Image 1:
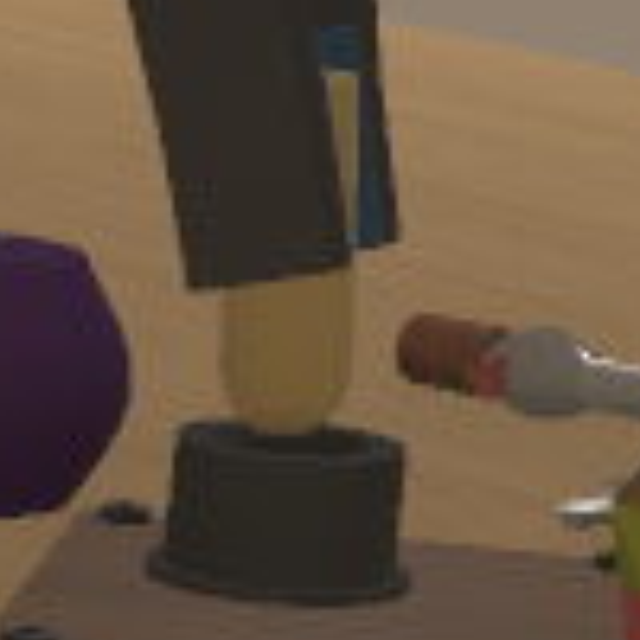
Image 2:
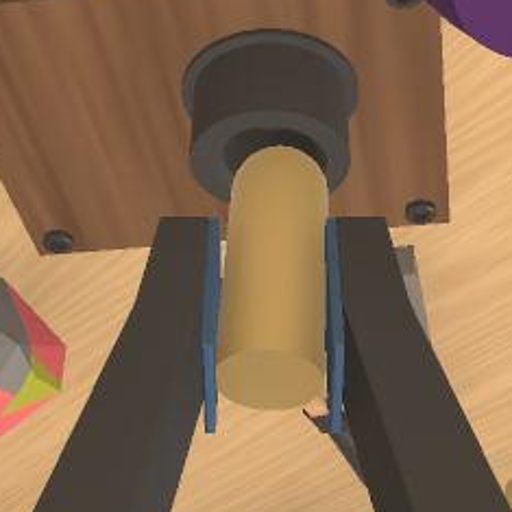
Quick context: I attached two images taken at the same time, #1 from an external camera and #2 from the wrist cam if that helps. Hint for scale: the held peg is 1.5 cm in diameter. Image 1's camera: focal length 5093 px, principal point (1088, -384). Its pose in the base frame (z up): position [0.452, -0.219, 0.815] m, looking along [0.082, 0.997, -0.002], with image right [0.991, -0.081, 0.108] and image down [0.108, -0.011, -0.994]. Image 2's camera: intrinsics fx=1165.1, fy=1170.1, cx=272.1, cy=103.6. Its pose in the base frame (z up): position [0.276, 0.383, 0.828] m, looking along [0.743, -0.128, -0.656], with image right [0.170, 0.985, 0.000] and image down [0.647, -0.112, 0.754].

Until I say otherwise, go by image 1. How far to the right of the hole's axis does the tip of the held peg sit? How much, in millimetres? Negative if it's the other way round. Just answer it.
-0.9
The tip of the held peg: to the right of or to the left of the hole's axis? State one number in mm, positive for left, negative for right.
0.9
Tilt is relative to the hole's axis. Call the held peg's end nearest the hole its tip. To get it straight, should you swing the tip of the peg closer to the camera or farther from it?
closer
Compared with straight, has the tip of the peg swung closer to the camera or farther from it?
farther
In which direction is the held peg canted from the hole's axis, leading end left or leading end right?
right
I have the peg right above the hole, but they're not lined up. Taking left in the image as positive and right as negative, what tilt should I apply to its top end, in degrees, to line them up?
-5.1°
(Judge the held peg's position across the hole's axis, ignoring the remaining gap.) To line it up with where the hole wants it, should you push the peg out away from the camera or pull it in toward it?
Pull in
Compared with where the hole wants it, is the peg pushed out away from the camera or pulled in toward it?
Pushed out
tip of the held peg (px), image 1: (285, 433)
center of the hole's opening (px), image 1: (292, 440)
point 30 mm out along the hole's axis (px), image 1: (321, 174)
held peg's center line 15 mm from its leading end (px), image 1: (287, 301)
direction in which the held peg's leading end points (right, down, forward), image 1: [-0.03, 1.00, 0.05]
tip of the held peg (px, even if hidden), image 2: (281, 159)
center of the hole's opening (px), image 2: (269, 163)
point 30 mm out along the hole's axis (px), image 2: (269, 328)
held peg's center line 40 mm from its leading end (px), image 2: (268, 377)
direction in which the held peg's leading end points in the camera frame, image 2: [0.05, -0.70, 0.71]
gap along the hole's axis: 0.3 mm
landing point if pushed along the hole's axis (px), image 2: (281, 158)
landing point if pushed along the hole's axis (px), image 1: (284, 436)
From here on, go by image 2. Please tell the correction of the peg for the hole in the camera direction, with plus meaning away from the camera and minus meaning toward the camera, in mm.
+1.3 mm
